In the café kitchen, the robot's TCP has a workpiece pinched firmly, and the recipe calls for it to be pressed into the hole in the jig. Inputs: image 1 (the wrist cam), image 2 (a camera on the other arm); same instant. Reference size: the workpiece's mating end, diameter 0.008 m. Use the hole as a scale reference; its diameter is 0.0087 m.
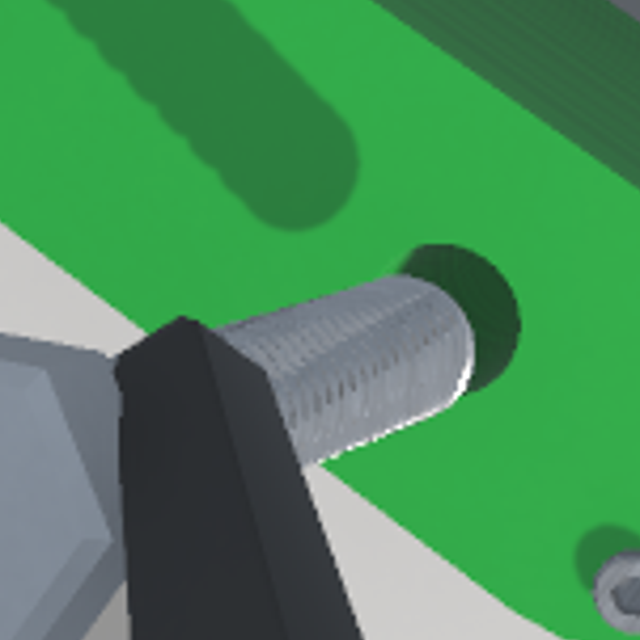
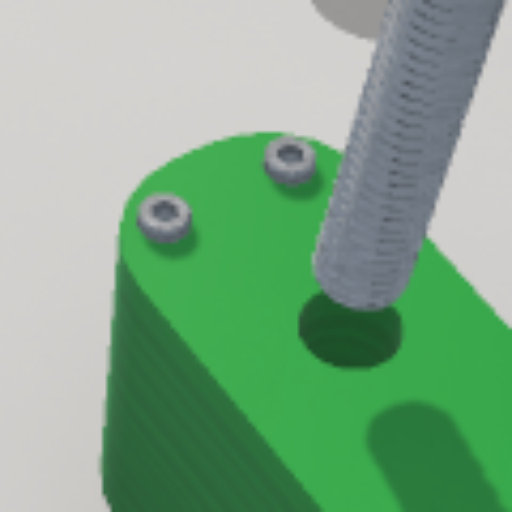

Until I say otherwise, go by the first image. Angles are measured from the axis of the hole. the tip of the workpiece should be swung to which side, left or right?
left
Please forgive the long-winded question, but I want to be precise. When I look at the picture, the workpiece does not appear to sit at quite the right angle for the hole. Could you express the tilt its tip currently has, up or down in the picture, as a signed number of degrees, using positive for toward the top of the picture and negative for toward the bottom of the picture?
-4°
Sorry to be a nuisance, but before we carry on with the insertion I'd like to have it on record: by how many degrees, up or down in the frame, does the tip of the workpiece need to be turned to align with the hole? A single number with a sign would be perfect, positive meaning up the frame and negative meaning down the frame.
+4°
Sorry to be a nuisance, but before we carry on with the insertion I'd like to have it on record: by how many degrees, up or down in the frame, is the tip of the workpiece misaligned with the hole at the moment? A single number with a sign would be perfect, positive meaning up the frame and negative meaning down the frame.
-4°
